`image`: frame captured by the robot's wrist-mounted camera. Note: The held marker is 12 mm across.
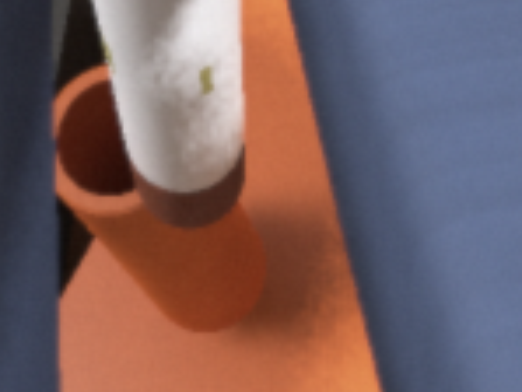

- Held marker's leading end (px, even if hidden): (190, 174)
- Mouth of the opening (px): (113, 135)
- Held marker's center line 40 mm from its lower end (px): (170, 19)

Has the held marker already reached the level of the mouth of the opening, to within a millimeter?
Yes
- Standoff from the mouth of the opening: 1.0 mm
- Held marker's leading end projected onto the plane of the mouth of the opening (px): (191, 176)

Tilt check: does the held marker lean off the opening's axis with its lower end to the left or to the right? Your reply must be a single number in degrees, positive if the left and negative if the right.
9

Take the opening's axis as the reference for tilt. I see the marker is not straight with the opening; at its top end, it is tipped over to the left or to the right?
It is tipped to the right.

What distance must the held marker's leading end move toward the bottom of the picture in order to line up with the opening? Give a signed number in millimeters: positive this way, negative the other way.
-5.2

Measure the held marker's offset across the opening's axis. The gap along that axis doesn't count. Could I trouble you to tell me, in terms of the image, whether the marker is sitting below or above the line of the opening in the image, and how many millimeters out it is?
Below, 5.2 mm
